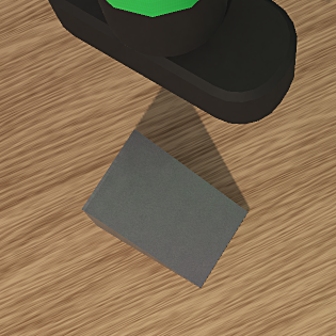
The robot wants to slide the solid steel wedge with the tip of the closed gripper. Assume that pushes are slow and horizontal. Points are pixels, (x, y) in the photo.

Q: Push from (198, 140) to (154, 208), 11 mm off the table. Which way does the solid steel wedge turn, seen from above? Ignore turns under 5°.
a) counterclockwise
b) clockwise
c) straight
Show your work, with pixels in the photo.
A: In the photo, it goes mostly down.
The center of mass is at (154, 204).
The push's line passes through the center of mass.
Pushing down, through the center of mass, slides it with almost no turn.
Answer: c
